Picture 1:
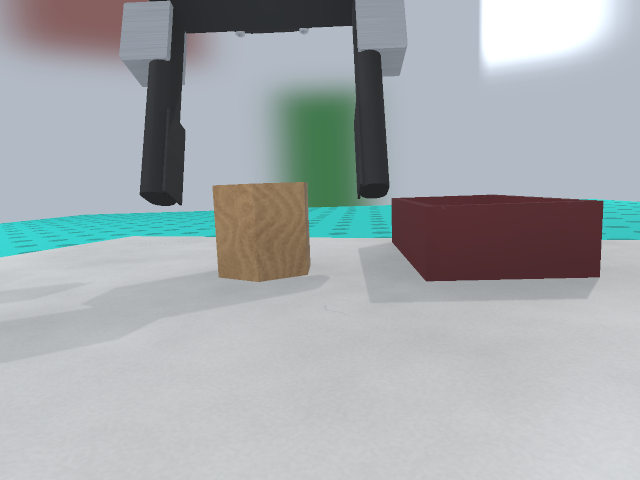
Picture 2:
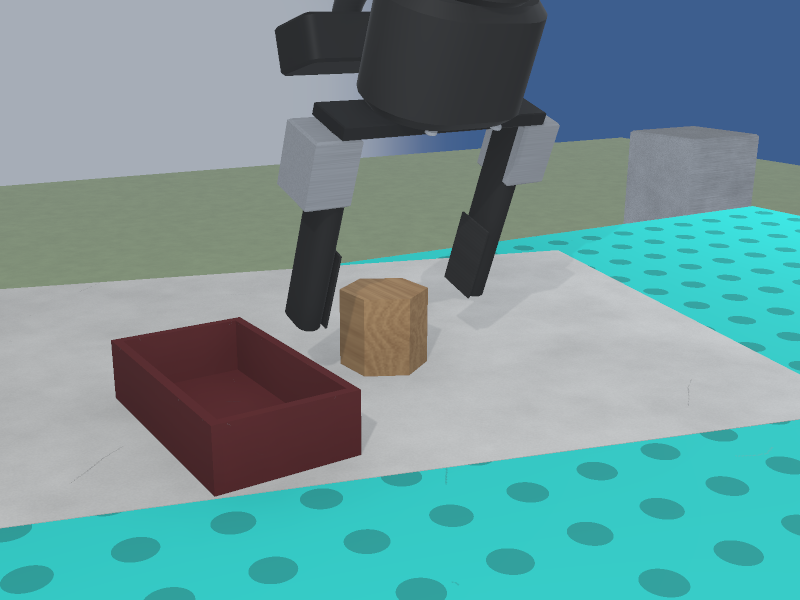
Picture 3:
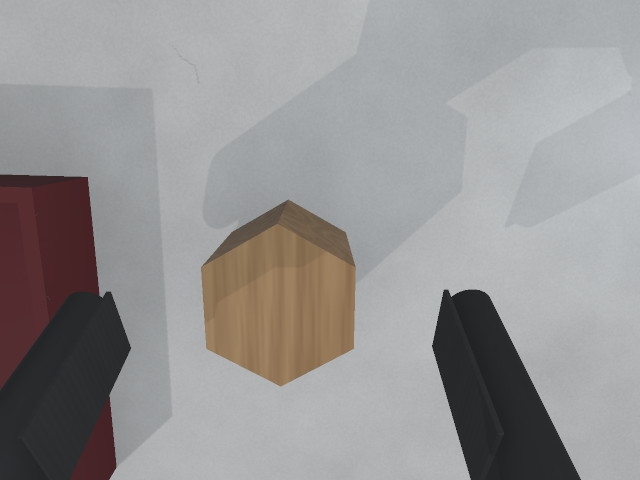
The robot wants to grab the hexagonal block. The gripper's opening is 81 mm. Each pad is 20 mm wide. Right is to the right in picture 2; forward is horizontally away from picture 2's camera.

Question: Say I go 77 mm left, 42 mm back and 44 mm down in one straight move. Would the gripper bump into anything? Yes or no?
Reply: Yes
